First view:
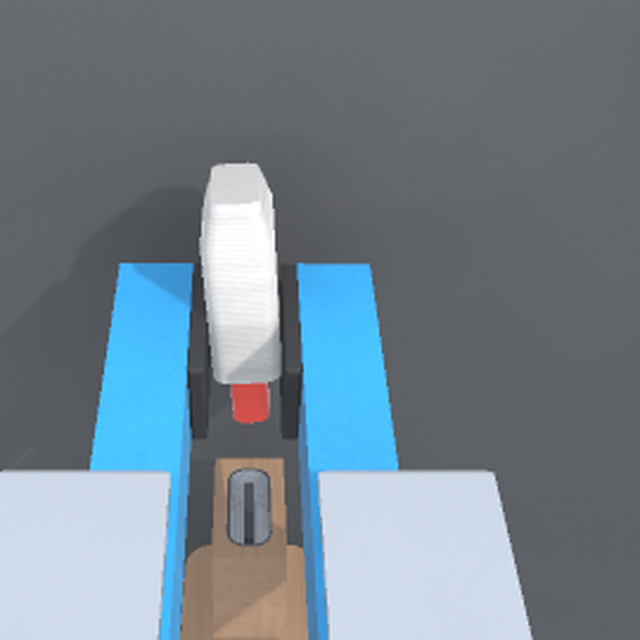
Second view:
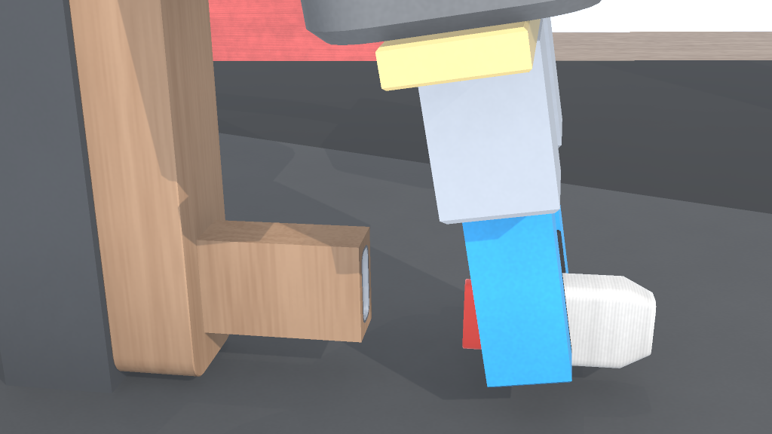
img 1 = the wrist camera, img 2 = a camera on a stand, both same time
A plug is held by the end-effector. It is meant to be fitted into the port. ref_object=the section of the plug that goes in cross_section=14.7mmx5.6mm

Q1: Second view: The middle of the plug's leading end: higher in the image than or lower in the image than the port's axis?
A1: lower
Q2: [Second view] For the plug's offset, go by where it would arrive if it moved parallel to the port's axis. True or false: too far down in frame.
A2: True
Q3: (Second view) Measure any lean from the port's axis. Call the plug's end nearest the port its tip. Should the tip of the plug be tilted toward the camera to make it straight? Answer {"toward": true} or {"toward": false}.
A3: {"toward": false}
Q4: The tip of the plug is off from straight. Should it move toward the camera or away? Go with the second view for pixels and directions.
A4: away
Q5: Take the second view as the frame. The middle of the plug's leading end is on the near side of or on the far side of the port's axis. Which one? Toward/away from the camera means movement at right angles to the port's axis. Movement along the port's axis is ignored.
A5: far side
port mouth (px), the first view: [249, 505]
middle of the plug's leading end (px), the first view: [251, 391]
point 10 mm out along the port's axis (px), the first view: [249, 464]
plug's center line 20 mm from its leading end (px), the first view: [243, 290]
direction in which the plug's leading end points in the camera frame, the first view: [0.05, 0.85, 0.53]
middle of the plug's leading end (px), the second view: [463, 313]
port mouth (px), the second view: [365, 284]
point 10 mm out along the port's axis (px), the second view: [412, 286]
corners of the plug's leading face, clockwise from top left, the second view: [465, 275], [463, 339], [462, 351], [464, 286]
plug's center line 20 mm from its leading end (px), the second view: [561, 318]
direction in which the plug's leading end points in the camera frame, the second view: [-0.99, -0.04, 0.09]
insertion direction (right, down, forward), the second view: [-0.99, -0.04, 0.16]
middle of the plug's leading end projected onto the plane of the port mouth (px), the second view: [365, 308]
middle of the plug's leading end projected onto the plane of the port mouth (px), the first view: [250, 480]
